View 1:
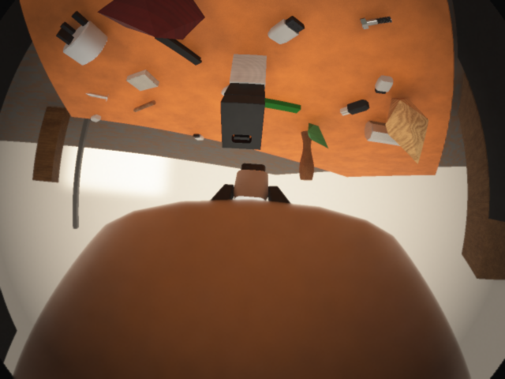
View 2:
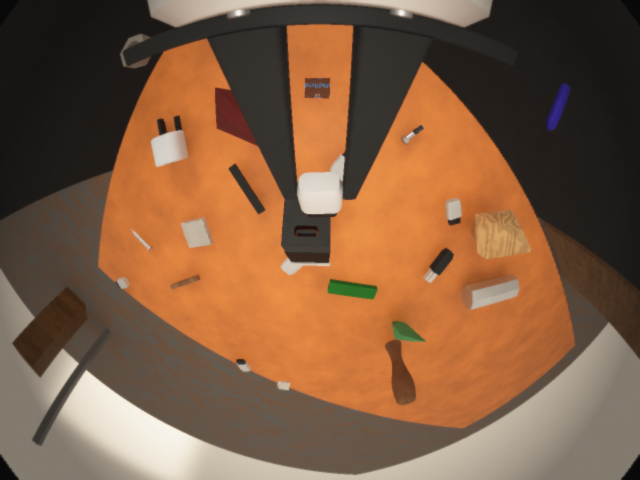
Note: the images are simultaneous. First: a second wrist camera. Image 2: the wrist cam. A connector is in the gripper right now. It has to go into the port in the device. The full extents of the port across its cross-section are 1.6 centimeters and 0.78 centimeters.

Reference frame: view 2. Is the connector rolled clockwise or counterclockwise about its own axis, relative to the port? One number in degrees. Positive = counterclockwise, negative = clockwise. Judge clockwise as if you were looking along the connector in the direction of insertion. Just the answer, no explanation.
+1

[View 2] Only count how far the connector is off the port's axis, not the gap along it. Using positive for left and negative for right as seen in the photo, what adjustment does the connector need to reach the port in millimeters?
+10.4 mm

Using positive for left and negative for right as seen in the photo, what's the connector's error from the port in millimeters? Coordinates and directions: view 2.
-10.4 mm

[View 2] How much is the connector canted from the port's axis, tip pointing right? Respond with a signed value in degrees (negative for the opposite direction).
+2

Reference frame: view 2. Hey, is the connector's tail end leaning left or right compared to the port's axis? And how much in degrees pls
2° left

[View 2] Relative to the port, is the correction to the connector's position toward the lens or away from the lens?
Away from the lens

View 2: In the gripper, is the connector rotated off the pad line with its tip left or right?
right
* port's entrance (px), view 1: (241, 138)
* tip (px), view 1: (253, 168)
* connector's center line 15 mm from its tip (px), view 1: (251, 183)
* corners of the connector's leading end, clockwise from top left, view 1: (241, 162), (265, 164), (264, 173), (241, 171)
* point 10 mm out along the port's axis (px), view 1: (240, 145)
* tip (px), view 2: (321, 210)
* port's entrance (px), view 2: (306, 231)
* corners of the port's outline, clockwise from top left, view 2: (294, 225), (318, 225), (318, 237), (293, 236)
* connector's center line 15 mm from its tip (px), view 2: (320, 197)
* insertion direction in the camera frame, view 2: [0.01, 0.27, 0.96]
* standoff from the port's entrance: 35.4 mm
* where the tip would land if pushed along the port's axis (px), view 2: (322, 231)
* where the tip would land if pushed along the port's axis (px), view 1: (254, 139)
